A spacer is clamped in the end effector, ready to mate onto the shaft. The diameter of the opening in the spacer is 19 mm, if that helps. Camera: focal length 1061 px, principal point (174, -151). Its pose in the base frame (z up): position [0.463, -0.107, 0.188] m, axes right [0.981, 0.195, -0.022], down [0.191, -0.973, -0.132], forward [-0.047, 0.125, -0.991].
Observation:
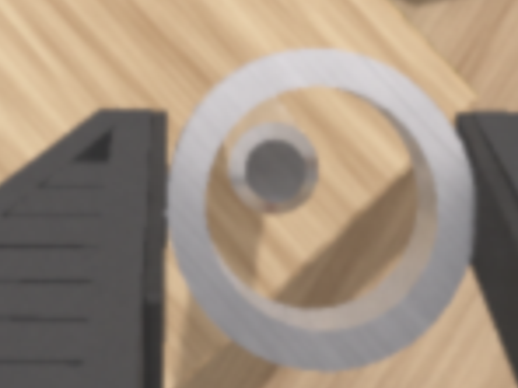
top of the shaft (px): (275, 170)
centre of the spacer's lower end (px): (310, 194)
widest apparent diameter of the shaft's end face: 64 px
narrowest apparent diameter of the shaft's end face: 61 px
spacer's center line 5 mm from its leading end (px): (317, 201)
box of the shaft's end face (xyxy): [244, 139, 306, 202]
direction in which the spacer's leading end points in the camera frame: [0.00, 0.20, 0.98]
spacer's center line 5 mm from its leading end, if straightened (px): (316, 205)
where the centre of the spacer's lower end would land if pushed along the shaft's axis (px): (302, 181)
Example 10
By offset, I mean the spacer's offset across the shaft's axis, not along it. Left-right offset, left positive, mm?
-3 mm
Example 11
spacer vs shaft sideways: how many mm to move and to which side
3 mm, left
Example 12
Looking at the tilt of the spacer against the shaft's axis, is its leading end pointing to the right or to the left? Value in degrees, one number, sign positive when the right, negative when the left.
-1.4
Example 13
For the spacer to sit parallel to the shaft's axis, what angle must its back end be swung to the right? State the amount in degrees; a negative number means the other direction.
-1.4
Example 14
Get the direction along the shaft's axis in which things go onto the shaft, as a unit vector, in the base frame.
[0.00, 0.00, -1.00]
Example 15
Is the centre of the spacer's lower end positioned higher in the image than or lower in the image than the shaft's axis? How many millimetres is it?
lower, 1 mm
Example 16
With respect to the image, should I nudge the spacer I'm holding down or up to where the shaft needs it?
up
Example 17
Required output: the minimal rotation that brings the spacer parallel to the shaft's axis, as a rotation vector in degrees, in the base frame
[4, -1, 0]
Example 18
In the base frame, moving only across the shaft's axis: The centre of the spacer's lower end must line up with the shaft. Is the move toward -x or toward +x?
-x
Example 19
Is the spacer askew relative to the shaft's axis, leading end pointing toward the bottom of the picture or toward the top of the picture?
down
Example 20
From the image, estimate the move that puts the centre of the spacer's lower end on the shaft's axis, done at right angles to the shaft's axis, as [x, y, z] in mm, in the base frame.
[-2.7, 0.5, 0.0]
